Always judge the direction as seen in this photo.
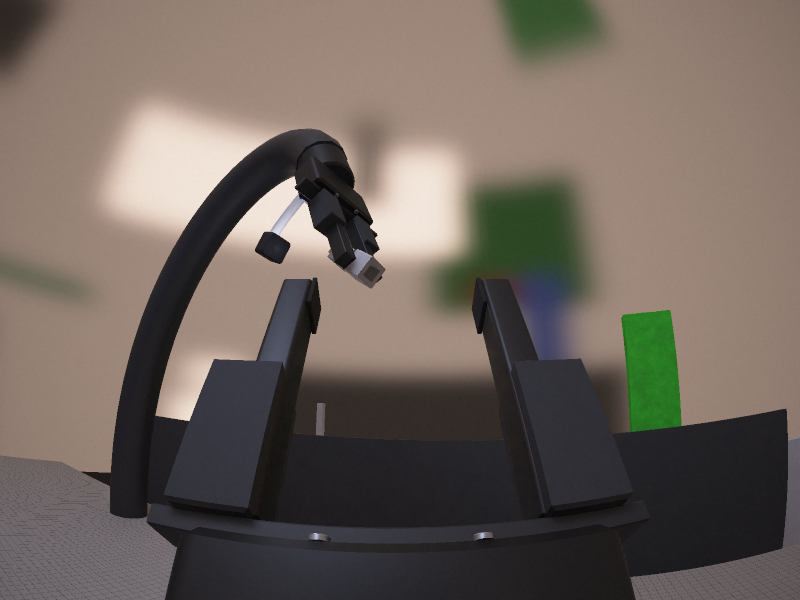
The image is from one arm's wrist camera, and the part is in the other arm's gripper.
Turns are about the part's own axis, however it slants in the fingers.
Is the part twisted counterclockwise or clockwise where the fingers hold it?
clockwise
